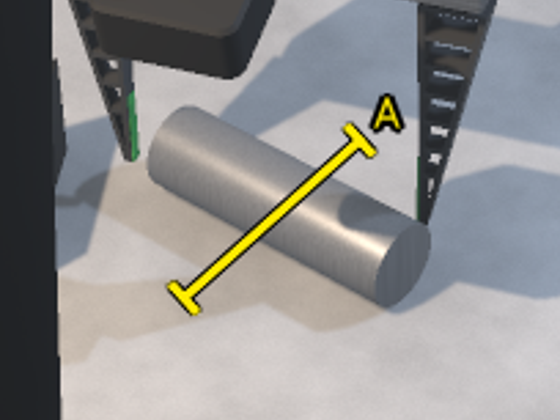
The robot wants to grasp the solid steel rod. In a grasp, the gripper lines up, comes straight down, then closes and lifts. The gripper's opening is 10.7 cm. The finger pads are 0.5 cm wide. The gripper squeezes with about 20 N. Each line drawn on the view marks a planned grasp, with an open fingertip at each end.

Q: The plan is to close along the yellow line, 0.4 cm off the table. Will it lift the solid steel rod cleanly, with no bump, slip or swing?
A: Yes.
